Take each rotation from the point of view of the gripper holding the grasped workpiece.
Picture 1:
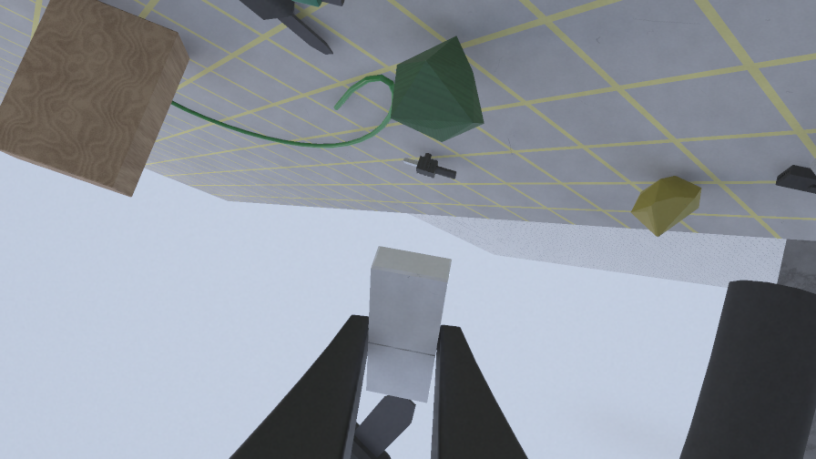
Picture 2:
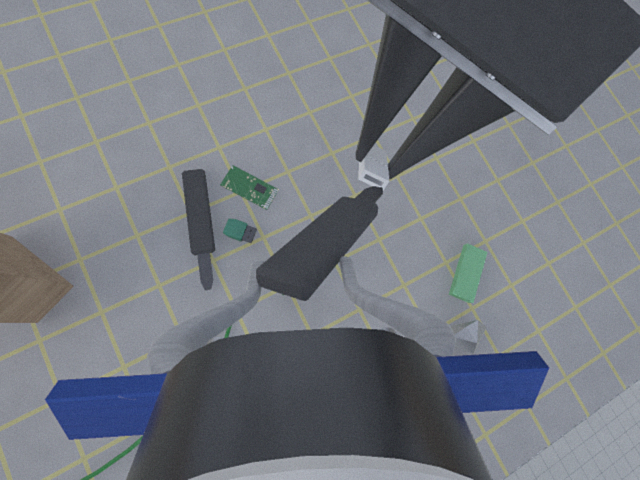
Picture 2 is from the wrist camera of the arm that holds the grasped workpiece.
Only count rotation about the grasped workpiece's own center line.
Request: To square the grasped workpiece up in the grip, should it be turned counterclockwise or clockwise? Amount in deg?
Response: 4° counterclockwise

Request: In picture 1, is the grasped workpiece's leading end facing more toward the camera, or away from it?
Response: toward

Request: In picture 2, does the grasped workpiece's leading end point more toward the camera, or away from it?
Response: away
